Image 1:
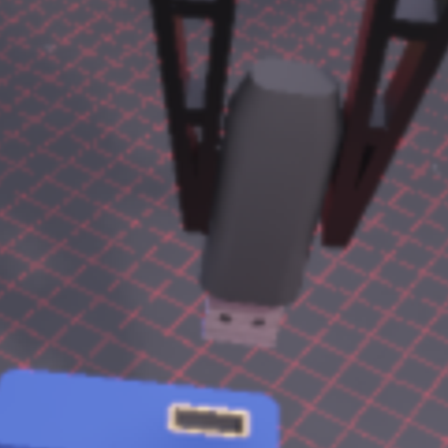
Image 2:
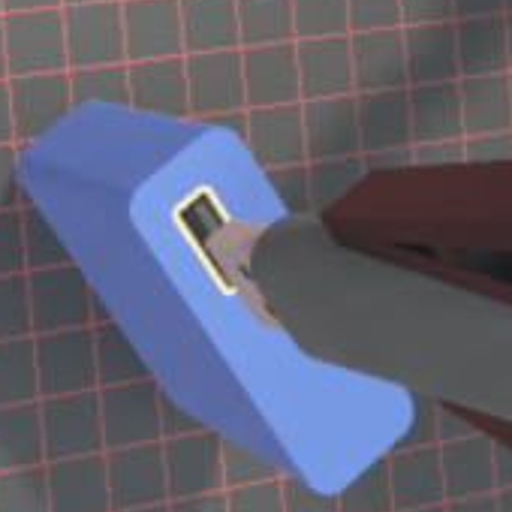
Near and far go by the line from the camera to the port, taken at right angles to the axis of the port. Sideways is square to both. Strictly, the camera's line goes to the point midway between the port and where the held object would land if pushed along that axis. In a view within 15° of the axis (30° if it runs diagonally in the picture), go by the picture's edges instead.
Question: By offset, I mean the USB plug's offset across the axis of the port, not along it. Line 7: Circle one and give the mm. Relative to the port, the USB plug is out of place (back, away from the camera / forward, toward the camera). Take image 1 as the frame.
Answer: Back, away from the camera, 4.8 mm
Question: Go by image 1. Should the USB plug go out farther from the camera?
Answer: No
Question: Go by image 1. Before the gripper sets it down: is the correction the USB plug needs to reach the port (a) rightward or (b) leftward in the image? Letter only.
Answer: b
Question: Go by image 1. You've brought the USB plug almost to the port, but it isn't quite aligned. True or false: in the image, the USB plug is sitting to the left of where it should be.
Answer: False
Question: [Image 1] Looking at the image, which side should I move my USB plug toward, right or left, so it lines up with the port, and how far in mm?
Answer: Left, 2.5 mm
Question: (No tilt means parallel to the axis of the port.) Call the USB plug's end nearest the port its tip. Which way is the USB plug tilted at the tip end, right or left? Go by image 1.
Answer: Left
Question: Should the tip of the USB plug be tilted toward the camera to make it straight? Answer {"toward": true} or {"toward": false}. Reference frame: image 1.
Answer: {"toward": true}
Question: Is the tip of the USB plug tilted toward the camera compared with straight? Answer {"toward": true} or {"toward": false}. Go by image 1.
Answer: {"toward": false}
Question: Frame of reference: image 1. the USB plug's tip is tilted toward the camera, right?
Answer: no
